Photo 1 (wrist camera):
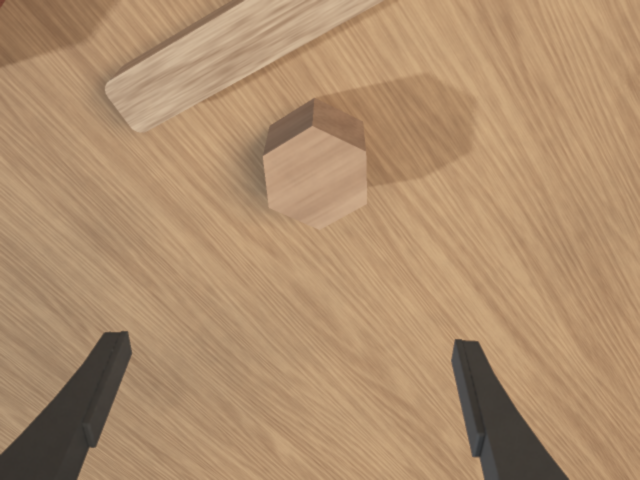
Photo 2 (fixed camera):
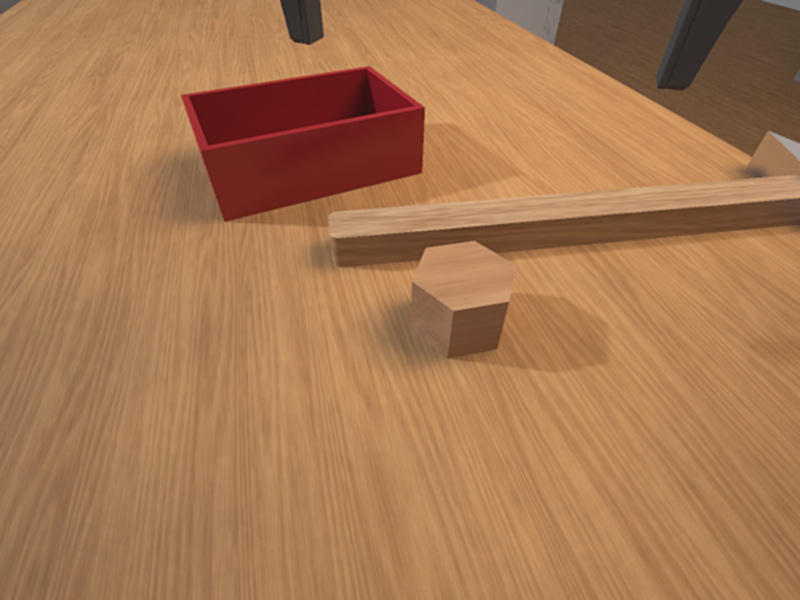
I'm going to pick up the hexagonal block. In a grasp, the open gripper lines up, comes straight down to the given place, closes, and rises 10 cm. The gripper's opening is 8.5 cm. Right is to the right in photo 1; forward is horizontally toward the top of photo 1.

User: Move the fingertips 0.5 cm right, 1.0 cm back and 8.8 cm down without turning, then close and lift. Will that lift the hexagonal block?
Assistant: No
